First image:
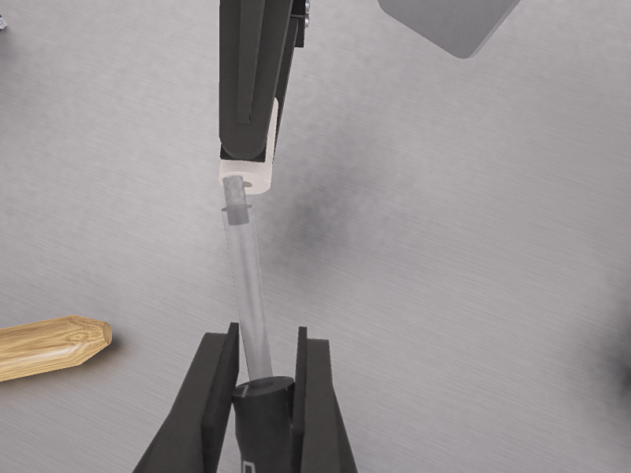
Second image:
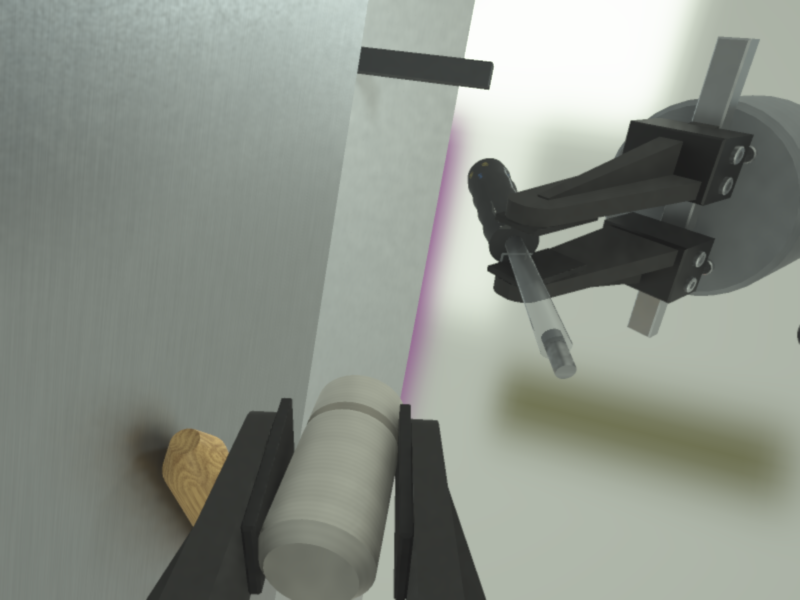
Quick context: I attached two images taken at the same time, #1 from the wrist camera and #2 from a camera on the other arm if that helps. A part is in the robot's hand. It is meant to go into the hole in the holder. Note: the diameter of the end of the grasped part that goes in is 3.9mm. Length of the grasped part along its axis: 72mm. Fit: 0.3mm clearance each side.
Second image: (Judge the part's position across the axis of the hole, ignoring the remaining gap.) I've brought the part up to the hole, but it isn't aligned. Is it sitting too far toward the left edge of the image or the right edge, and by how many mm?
The right edge, 33.6 mm
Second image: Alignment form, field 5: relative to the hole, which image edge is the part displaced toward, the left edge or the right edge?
Right edge
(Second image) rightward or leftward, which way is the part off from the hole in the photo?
rightward
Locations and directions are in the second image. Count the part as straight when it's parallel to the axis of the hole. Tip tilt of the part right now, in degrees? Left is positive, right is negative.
-11°
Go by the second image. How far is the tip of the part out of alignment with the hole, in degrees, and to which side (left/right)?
11 degrees, right
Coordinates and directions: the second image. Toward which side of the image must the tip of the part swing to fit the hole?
Left
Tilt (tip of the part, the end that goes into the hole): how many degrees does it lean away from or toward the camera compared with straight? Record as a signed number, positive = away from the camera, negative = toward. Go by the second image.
14°
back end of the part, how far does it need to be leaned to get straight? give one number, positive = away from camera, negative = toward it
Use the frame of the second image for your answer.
+14°
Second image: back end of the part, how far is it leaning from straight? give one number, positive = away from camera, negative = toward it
-14°
